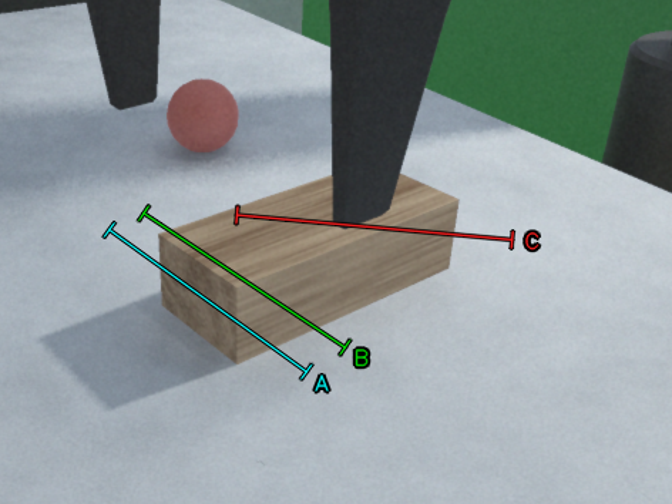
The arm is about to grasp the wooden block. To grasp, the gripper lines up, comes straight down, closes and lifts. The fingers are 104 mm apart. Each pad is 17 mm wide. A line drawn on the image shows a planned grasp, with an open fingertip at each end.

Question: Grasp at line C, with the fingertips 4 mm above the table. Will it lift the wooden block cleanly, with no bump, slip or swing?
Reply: No
